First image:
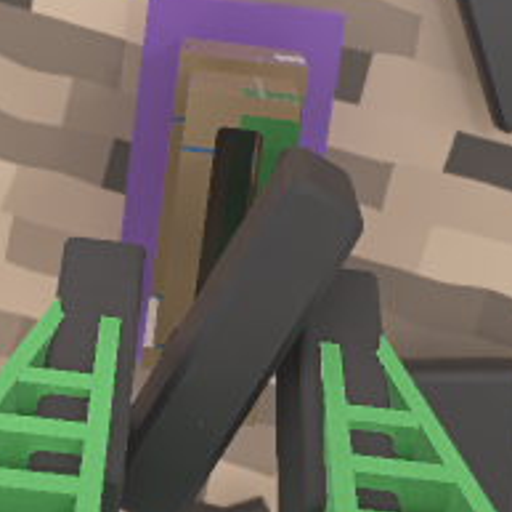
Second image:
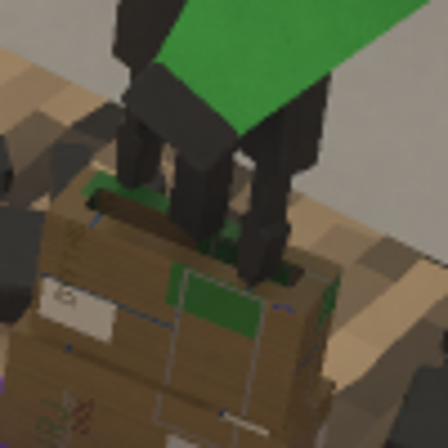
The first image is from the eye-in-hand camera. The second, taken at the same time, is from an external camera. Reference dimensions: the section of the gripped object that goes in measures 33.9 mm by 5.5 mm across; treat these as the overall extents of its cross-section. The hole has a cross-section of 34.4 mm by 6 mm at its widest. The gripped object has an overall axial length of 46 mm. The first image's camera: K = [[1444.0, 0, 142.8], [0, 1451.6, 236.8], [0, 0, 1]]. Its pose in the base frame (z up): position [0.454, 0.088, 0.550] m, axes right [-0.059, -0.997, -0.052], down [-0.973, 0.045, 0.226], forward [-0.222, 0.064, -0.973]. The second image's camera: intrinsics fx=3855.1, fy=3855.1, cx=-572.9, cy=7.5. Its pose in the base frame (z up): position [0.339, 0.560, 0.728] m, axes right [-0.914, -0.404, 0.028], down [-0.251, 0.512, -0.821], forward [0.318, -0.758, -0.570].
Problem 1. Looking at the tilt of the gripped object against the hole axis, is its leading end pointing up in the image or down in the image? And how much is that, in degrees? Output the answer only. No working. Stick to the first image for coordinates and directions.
1.2 degrees down
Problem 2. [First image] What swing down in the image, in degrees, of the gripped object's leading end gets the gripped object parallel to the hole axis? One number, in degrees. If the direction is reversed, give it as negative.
-1.2
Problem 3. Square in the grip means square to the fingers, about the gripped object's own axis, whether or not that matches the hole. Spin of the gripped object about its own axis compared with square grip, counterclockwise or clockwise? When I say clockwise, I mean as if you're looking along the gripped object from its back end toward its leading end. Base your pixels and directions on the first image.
clockwise
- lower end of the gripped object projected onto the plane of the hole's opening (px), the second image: (195, 227)
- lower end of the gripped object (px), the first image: (242, 259)
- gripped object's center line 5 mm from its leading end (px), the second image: (199, 200)
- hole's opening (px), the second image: (193, 237)
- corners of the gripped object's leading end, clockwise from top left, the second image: (115, 179), (142, 167), (279, 274), (251, 287)
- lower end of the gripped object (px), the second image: (195, 226)
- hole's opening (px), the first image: (222, 262)
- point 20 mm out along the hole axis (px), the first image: (223, 304)
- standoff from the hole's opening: 0 mm
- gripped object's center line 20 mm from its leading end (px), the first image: (237, 297)
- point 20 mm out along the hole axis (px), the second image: (212, 130)
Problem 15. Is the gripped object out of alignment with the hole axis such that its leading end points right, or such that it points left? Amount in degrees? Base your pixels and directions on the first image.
2.2 degrees right
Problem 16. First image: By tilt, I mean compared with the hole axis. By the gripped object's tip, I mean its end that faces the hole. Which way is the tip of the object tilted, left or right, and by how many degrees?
Right, 2.2 degrees
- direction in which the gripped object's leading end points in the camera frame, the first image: [0.09, -0.20, 0.97]
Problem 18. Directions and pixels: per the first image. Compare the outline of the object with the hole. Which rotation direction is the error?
Clockwise
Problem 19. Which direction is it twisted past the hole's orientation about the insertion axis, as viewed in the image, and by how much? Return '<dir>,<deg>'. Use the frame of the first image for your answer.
clockwise,23.2
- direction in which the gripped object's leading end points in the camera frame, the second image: [0.01, 0.81, 0.59]
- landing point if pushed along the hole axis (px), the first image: (241, 258)
